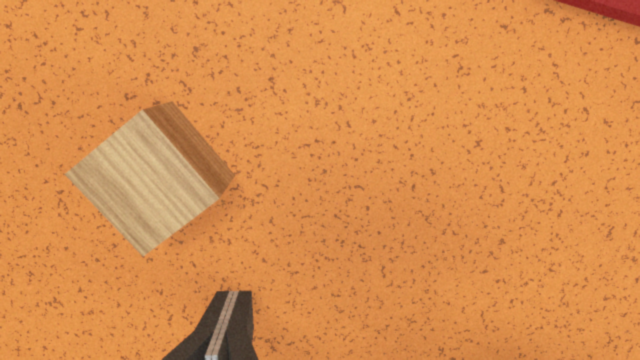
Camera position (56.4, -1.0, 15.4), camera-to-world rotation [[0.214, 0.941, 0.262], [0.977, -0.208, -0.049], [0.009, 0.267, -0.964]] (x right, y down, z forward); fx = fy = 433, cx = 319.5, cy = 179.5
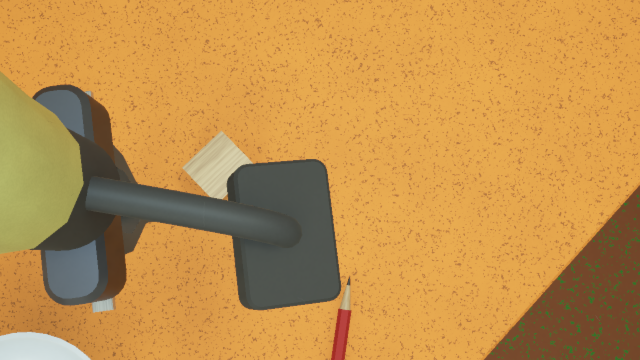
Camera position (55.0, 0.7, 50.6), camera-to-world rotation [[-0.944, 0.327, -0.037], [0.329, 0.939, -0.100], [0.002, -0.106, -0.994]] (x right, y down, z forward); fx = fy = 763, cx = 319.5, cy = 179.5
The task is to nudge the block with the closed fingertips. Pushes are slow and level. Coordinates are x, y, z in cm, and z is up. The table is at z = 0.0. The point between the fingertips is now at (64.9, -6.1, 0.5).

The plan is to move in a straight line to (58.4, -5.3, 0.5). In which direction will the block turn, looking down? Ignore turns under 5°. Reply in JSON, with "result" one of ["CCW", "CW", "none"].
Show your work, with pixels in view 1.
The push goes from (235, 309) to (208, 145).
In view 1, it goes mostly up.
The center of mass is at (158, 175). Projected to the push's height, it's at (167, 168).
The push's line passes right of the center of mass.
Pushing up, right of the center of mass, turns it counterclockwise.
Answer: {"result": "CCW"}
